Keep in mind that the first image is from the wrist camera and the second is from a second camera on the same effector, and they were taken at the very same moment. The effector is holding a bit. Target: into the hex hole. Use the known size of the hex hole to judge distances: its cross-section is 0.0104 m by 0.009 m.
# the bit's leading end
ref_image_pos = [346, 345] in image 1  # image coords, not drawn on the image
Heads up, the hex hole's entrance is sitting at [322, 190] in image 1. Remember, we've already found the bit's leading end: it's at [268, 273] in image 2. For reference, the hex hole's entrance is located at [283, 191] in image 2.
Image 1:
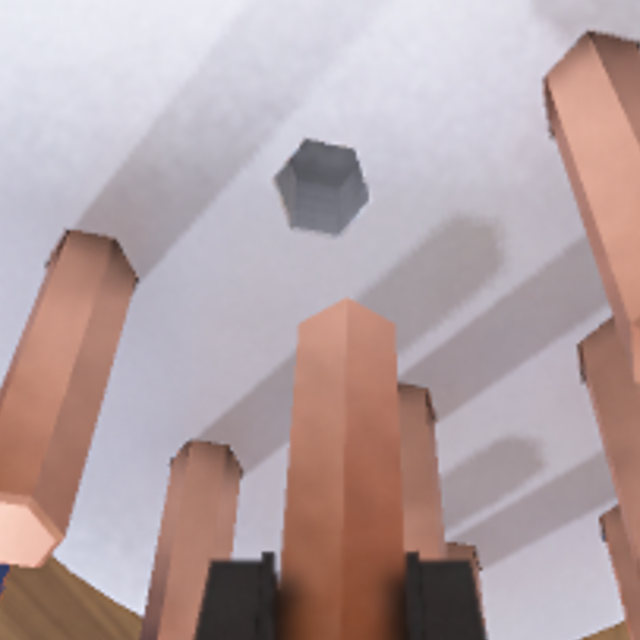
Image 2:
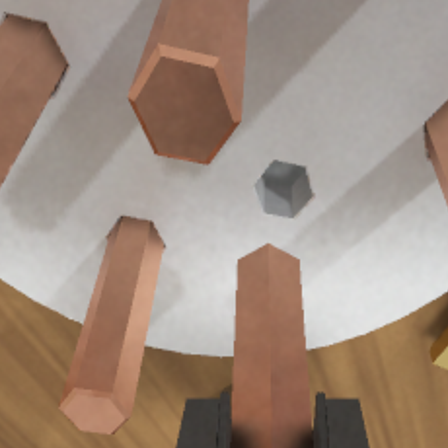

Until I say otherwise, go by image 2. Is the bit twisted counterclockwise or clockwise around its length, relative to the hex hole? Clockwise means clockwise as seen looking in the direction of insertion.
clockwise
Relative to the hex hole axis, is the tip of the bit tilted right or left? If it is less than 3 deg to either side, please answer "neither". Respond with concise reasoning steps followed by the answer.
Tip at [268, 273]
30 mm back along its center line: [271, 431]
If it were straight, that would be at [268, 432]
The difference has a component of 2.5 px right
At about 9.06 px/mm, that's 2.5 / 9.06 = 0.3 mm
Its rear end leans asin(0.3 / 30) = 1° that way, so its tip points left
Final answer: neither
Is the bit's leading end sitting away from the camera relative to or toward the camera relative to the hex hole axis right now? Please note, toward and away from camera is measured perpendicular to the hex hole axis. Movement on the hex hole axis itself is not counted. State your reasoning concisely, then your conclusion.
Image 2: tip at [268, 273], hex hole at [283, 191]
Image 1: tip at [346, 345], hex hole at [322, 190]
Let g be the gap along the axis, d the offset away from image 2's camera, and s the offset to the right in image 2
s ≈ -2.6 mm
In image 2 it looks 10.1 mm out along the axis: 0.45 g + 0.89 d + 0.02 s = 10.1
In image 1 it looks 12.1 mm out along the axis: 0.4 g - 0.91 d + 0.07 s = 12.1
Solving: g = 26.3 mm, d = -1.9 mm
Final answer: toward
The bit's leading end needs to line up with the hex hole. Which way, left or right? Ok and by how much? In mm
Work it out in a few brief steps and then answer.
Tip at [268, 273], hex hole at [283, 191]
Gap along the axis ≈ 26.4 mm
Pushed straight in, it lands at [268, 181]
Its miss has a component of 15.4 px left
Scale that way ≈ 5.88 px/mm
Offset = 15.4 / 5.88 = 2.6 mm
Final answer: right, 2.6 mm
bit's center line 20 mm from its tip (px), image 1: [344, 493]
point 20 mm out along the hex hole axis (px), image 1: [318, 289]
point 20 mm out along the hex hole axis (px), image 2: [286, 258]
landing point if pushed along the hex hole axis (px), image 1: [347, 207]
